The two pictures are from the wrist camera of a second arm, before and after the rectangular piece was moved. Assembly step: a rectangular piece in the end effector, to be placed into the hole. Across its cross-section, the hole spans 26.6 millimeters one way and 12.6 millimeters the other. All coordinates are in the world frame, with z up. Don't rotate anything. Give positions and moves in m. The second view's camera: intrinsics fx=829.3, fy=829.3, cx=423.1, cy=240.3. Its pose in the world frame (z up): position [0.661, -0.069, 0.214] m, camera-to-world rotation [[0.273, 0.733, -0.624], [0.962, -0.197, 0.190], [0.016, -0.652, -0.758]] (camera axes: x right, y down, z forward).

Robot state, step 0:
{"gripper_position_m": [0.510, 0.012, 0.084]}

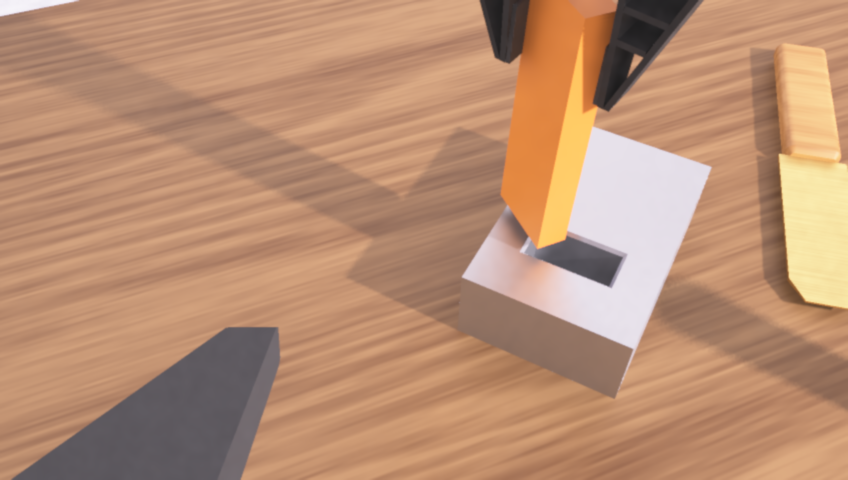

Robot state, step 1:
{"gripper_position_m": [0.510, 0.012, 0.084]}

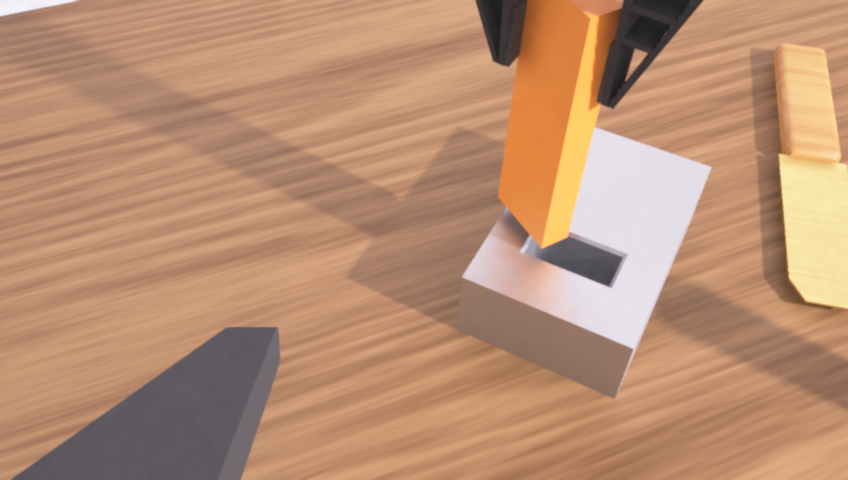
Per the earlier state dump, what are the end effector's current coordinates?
[0.510, 0.012, 0.084]

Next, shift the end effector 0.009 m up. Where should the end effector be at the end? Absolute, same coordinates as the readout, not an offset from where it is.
[0.510, 0.012, 0.093]
